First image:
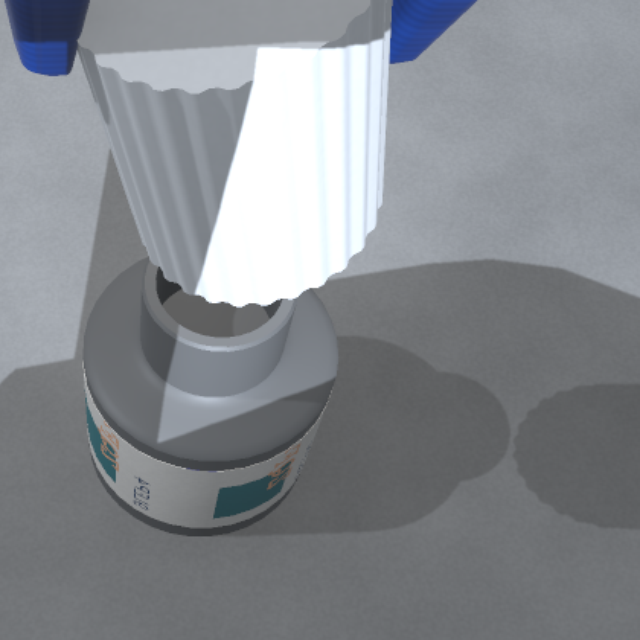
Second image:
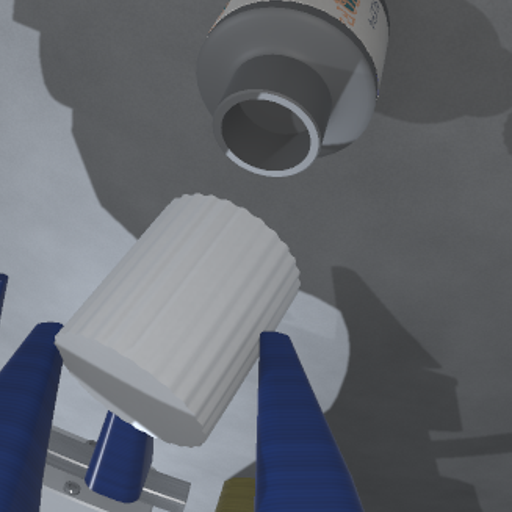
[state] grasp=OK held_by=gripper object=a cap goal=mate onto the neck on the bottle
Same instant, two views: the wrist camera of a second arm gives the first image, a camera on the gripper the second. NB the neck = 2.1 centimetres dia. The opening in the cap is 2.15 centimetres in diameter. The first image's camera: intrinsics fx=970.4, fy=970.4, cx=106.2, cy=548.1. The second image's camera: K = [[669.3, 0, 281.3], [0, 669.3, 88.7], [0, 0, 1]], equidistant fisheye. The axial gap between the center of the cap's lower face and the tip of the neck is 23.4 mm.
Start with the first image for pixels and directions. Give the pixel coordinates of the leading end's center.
(256, 199)
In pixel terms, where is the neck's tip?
(220, 282)
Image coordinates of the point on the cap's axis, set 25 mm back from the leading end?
(230, 13)
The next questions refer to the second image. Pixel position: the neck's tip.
(265, 136)
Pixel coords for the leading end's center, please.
(229, 253)
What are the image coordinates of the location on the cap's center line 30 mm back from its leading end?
(129, 390)
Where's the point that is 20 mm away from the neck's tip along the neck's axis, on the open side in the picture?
(235, 212)
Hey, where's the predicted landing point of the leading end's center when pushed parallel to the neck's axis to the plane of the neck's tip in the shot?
(263, 163)
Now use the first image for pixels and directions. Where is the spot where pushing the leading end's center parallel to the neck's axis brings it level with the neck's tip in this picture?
(233, 324)
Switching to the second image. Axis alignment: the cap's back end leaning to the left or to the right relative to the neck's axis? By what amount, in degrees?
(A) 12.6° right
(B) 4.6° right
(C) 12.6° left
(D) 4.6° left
C
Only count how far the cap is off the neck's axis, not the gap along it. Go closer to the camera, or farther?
Closer.
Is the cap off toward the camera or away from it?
away
